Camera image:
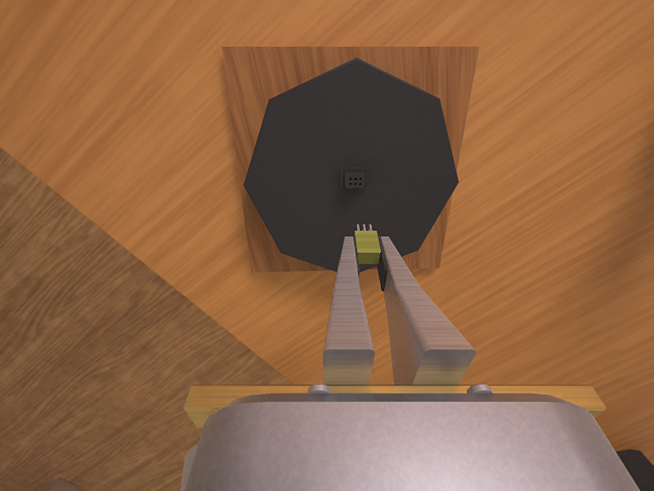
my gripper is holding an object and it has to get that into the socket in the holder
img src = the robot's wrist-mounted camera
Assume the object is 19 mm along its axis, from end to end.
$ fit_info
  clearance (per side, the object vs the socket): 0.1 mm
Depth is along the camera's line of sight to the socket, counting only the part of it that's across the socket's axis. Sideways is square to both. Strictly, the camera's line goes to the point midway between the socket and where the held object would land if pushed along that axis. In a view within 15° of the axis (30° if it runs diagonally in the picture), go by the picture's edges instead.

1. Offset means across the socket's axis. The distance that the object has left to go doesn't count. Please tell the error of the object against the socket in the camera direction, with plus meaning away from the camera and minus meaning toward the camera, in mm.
+8.4 mm

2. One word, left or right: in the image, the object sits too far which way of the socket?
left

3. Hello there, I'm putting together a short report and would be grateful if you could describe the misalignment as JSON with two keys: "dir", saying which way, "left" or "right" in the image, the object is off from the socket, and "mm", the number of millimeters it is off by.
{"dir": "left", "mm": 4.9}

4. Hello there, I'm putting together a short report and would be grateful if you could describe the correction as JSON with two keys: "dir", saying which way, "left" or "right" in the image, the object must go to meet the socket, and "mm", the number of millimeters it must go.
{"dir": "right", "mm": 4.9}

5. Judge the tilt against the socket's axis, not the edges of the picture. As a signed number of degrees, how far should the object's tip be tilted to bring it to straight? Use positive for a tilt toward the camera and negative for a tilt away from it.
-11°

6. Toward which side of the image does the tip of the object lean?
Right

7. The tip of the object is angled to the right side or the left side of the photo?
It is angled to the right side.
